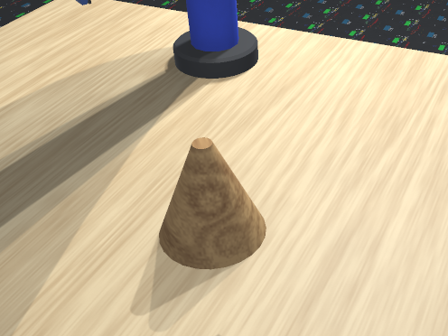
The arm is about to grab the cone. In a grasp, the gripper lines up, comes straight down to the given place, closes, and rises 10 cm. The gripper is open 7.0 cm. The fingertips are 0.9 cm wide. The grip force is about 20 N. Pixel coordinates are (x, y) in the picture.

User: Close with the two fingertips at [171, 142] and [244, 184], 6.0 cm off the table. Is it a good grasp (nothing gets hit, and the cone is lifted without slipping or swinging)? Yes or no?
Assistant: Yes
